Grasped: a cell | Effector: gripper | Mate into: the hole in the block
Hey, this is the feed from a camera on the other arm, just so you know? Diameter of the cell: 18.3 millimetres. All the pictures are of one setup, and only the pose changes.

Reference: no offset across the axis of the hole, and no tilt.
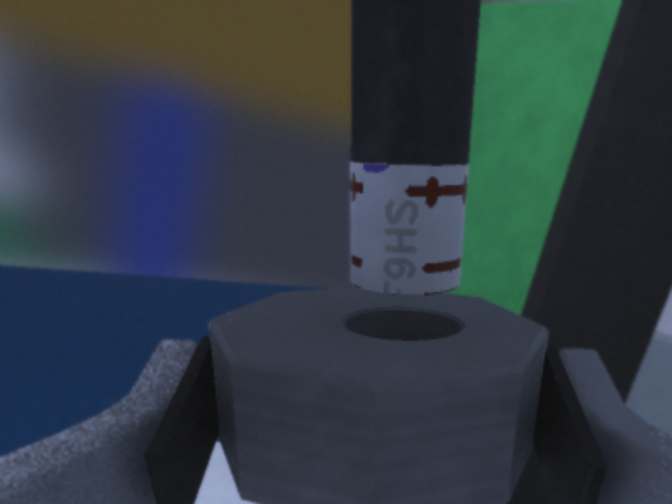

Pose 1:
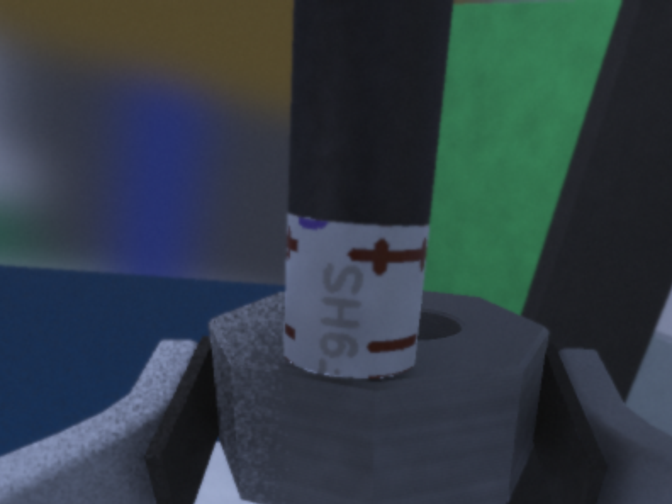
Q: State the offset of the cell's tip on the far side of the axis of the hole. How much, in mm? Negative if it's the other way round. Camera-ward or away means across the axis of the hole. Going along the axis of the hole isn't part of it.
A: -22
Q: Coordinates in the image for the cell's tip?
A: (349, 358)
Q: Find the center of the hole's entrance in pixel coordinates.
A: (403, 322)
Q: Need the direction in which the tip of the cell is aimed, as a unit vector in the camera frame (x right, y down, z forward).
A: [-0.08, 0.93, 0.37]

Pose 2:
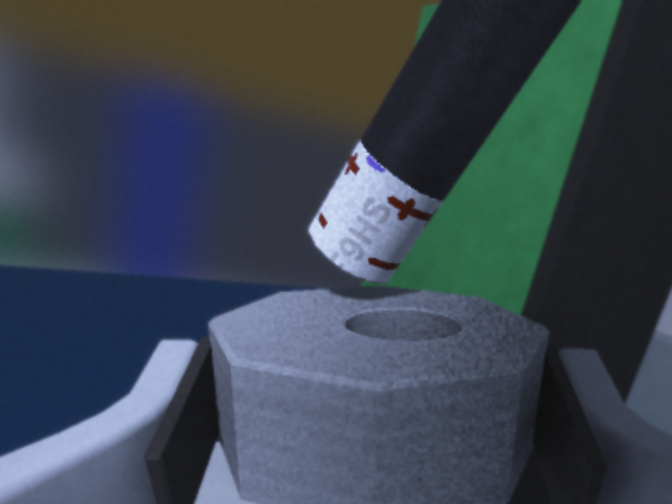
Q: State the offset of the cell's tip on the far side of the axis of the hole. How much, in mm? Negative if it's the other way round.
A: 19
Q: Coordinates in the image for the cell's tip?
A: (349, 254)
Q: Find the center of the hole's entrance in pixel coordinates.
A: (403, 322)
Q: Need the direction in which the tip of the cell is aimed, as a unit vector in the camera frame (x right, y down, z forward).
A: [-0.53, 0.69, 0.50]

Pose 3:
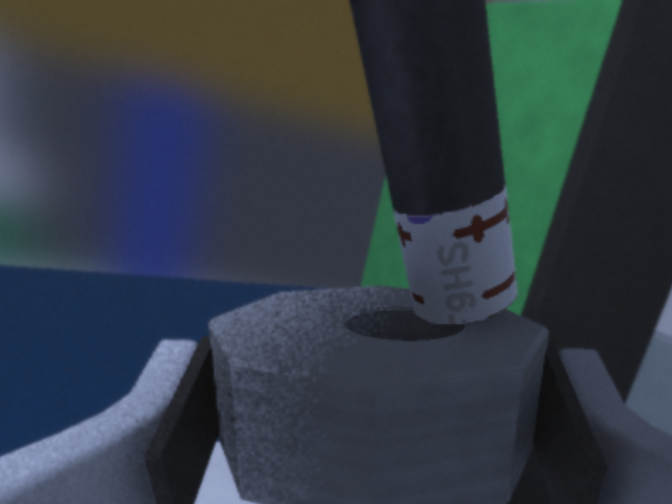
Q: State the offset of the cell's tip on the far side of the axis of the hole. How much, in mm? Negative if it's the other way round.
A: 6
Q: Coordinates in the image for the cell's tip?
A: (465, 301)
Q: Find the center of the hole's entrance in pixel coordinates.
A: (403, 322)
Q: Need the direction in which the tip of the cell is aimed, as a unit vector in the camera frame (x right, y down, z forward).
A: [0.22, 0.81, 0.54]

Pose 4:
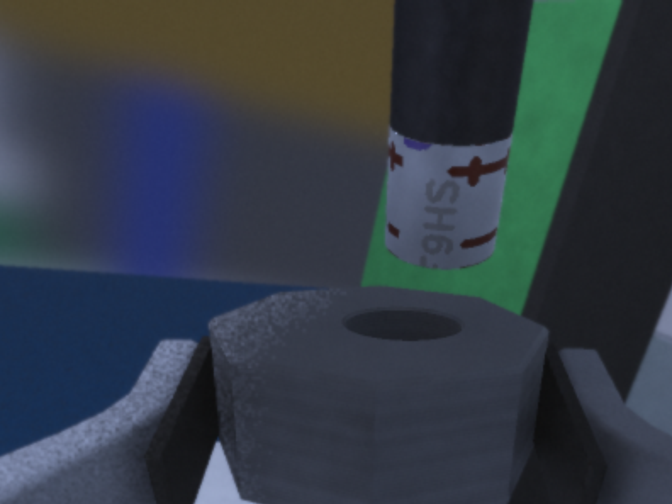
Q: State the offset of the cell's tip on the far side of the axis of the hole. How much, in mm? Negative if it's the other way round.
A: 3
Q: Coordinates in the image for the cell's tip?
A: (439, 245)
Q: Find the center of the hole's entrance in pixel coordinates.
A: (403, 322)
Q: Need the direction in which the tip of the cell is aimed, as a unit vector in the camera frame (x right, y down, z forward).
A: [-0.02, 0.77, 0.64]

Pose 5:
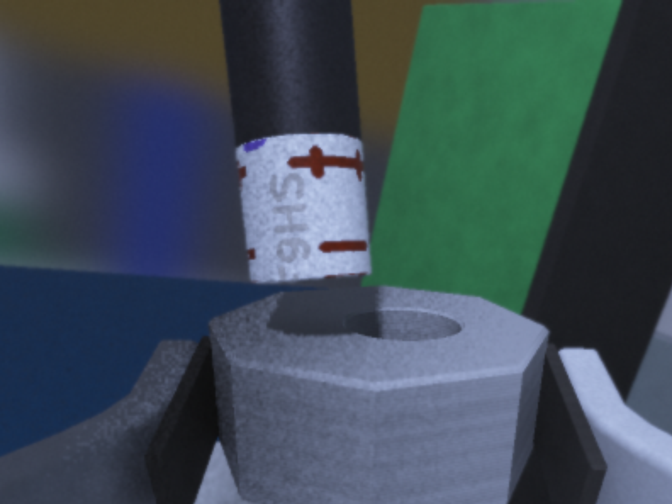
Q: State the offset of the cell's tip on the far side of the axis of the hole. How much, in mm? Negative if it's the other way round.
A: -9
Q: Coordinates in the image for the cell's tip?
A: (312, 280)
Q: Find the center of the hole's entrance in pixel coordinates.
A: (403, 322)
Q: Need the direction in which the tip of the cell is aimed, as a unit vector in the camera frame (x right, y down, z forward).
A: [0.08, 0.97, 0.21]

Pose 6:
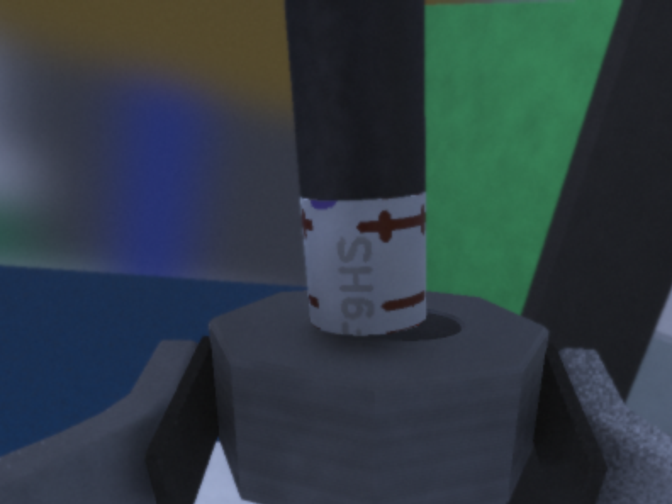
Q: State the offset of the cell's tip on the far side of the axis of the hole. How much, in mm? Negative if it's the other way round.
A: -8
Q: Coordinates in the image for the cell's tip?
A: (368, 319)
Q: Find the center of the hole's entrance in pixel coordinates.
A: (403, 322)
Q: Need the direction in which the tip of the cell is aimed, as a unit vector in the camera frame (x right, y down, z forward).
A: [0.04, 0.91, 0.41]

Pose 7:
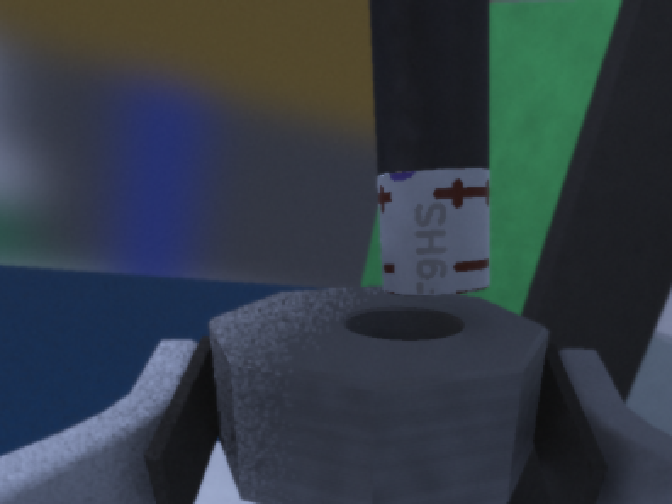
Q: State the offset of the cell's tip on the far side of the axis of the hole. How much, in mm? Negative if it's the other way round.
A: 4
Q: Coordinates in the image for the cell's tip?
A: (435, 289)
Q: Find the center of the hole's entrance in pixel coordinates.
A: (403, 322)
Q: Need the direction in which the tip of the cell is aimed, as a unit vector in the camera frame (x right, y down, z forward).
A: [0.05, 0.96, 0.29]
